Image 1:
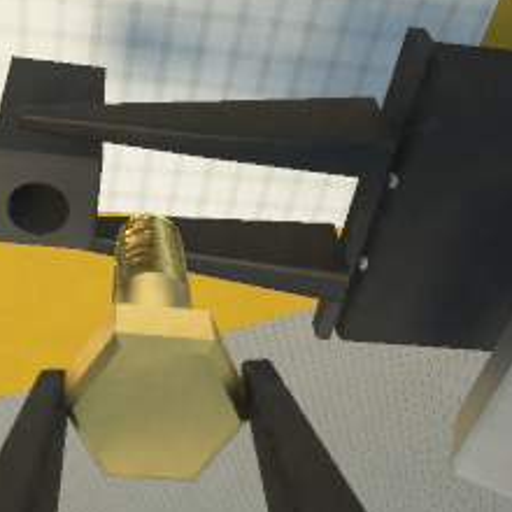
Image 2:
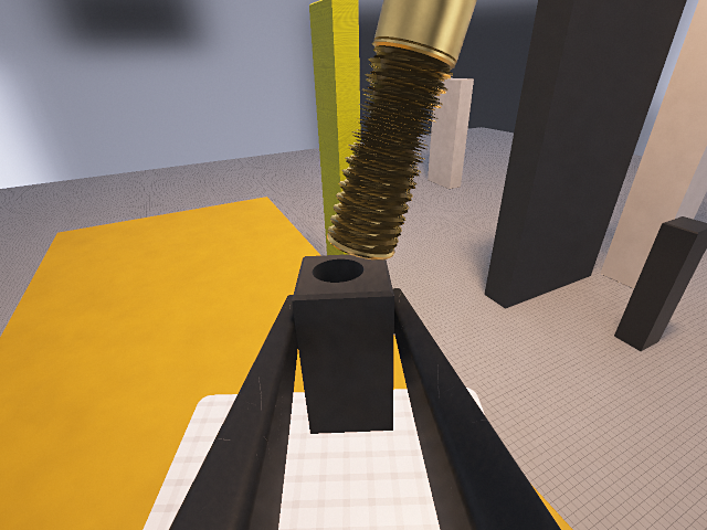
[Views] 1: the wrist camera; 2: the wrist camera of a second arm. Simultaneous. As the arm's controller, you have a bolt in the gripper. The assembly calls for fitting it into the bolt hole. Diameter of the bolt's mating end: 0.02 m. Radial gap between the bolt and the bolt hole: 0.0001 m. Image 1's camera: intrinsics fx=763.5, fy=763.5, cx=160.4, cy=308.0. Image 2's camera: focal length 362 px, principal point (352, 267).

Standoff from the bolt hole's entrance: 24.6 mm
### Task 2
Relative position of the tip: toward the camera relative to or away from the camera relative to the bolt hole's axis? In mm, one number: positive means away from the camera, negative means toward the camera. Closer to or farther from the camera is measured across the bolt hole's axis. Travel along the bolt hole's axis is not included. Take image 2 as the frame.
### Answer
-34.4
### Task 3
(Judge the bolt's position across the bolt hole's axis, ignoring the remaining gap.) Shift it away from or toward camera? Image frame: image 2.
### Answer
Away
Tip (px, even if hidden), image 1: (149, 243)
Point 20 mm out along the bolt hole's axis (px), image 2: (334, 221)
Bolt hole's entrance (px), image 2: (338, 270)
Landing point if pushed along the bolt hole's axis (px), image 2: (362, 319)
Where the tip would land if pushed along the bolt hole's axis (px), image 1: (146, 198)
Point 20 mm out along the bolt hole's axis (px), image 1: (33, 246)
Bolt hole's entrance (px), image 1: (38, 209)
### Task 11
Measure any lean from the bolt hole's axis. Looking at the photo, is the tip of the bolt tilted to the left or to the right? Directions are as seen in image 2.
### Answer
To the left.
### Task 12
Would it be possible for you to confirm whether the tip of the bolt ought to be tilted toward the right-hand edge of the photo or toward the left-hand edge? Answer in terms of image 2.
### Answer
It ought to be tilted toward the right-hand edge.
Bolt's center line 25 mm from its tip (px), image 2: (385, 155)
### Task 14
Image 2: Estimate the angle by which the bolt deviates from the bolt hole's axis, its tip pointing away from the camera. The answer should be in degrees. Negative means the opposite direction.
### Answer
-3
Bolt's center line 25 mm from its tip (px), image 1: (150, 274)
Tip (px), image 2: (360, 245)
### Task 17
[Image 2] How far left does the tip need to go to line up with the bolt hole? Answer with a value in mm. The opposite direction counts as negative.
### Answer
+7.6
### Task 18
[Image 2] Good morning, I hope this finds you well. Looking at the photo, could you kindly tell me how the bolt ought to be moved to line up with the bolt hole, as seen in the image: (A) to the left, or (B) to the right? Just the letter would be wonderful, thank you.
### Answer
A
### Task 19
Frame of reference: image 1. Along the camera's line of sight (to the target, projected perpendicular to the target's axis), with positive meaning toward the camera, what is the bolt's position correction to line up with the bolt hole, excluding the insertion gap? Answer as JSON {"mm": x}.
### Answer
{"mm": -6.6}
